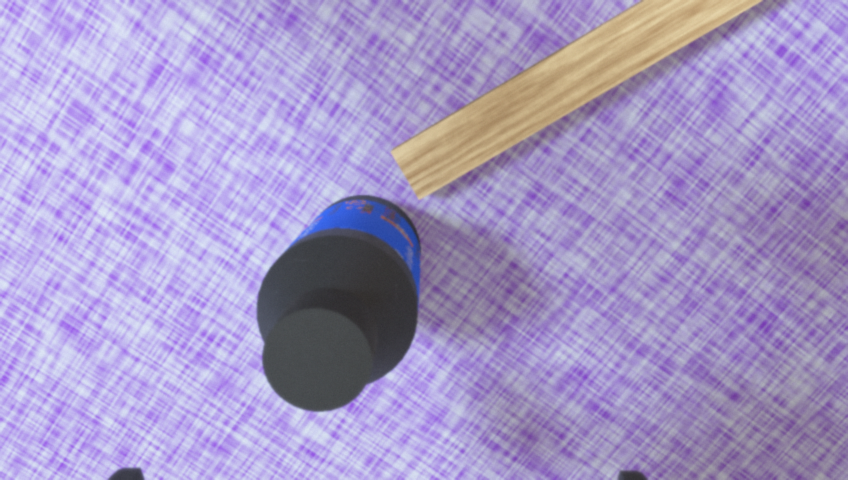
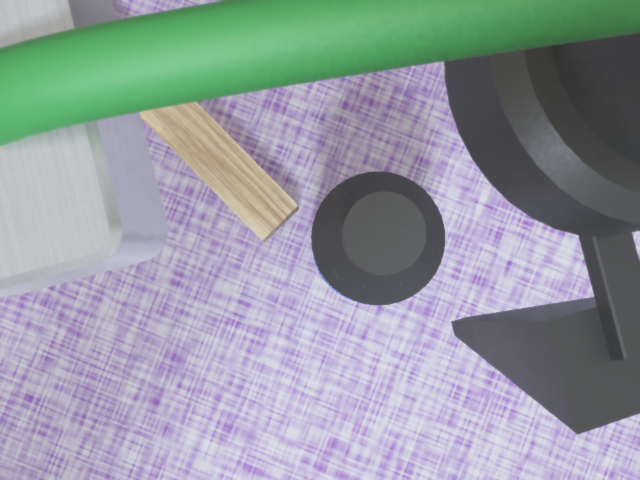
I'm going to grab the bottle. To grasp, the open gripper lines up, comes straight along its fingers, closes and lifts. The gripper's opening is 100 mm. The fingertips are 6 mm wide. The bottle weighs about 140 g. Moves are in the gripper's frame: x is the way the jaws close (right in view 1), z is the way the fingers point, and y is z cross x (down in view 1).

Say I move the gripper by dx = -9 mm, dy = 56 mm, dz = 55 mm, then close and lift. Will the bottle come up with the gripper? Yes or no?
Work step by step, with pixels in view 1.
Open fingertips: [218, 445] and [522, 447]
Their height above the table: 82 mm
Way in: clear.
Between the pads: nothing. They close 24 mm to the side of it.
Answer: No

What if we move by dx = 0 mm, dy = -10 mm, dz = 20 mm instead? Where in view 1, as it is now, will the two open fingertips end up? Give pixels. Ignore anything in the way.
[166, 375] and [603, 377]

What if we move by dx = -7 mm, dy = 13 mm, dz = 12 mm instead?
[145, 468] and [566, 471]

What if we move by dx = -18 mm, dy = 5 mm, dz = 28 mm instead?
[115, 396] and [513, 398]

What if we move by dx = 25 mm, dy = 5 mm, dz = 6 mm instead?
[268, 465] and [718, 468]

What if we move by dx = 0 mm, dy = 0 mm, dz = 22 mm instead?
[178, 397] and [594, 399]

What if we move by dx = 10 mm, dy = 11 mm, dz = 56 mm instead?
[255, 341] and [597, 343]

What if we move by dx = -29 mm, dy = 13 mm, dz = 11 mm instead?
[52, 469] and [474, 471]
